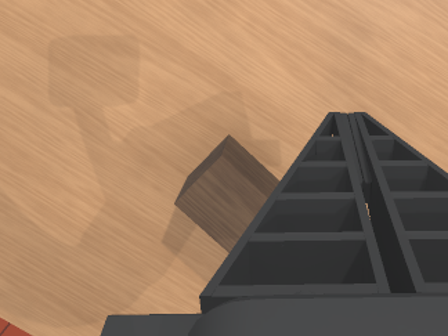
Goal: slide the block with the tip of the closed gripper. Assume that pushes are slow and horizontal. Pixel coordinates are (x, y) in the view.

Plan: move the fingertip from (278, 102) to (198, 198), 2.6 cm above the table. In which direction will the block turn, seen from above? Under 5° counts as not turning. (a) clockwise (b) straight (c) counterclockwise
c
